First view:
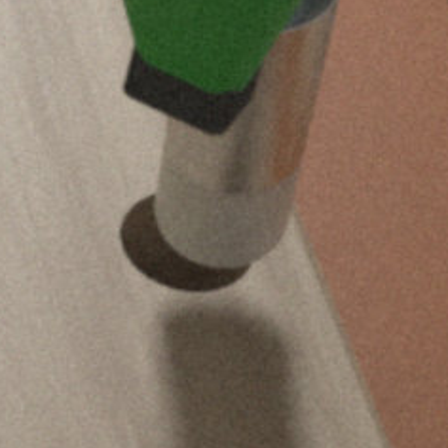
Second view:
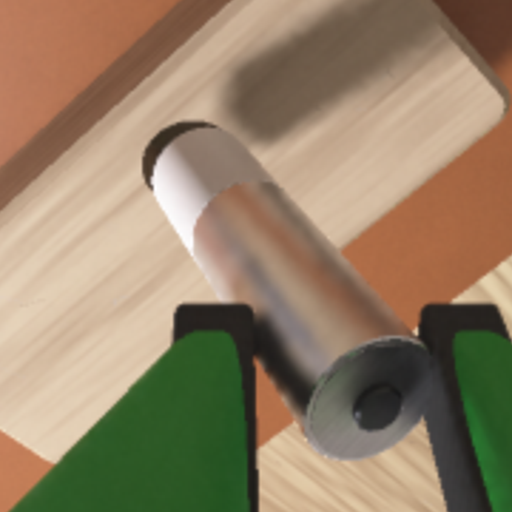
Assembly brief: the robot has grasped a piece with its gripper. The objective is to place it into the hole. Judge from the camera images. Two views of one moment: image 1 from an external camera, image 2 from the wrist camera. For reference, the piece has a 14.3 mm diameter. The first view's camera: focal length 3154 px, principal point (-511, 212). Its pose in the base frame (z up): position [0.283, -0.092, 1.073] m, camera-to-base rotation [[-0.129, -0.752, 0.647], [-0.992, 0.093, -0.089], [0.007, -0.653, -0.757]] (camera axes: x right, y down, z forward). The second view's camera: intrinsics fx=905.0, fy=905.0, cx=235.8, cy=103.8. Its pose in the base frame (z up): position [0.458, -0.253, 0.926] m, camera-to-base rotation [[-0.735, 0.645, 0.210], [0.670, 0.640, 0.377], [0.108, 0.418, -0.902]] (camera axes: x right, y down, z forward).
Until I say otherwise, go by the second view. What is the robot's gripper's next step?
Tilt the piece's rear end 15° left, pivoting on its leading end. Move the piece 1 mm left and 3 mm away from the camera. Then guide it straight in.
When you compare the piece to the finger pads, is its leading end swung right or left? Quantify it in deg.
Left, 21°
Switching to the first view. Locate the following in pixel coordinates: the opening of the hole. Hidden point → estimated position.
(187, 240)
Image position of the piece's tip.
(221, 210)
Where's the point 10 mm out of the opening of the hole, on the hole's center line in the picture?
(203, 181)
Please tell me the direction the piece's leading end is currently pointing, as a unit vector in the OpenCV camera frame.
[0.12, 0.46, 0.88]
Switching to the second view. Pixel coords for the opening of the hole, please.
(191, 164)
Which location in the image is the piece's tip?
(200, 172)
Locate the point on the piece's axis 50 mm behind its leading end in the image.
(374, 402)
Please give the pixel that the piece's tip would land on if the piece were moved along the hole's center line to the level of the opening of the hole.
(196, 146)
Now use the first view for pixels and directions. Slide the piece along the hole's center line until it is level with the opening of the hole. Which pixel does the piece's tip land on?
(208, 257)
